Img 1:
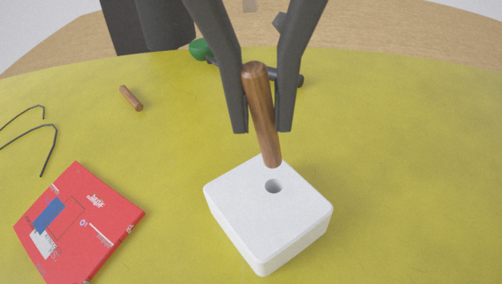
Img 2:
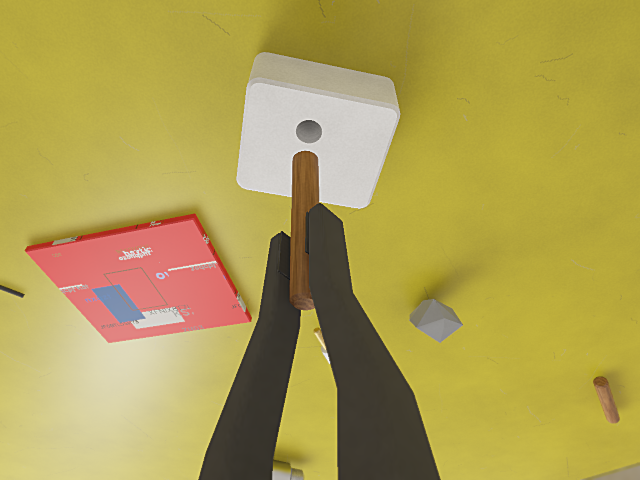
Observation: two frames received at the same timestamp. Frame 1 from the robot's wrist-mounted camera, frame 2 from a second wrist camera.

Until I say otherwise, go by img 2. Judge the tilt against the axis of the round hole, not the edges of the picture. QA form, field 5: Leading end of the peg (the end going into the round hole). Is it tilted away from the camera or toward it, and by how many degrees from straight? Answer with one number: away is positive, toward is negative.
-10°
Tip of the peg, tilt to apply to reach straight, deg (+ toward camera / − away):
-10°
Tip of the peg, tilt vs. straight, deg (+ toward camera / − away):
10°
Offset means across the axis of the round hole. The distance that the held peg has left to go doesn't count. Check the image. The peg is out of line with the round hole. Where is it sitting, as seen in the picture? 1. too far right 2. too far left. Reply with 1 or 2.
2
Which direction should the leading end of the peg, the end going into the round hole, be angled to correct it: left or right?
right
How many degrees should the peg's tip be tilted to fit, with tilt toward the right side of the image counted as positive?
3°
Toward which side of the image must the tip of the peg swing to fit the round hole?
Right
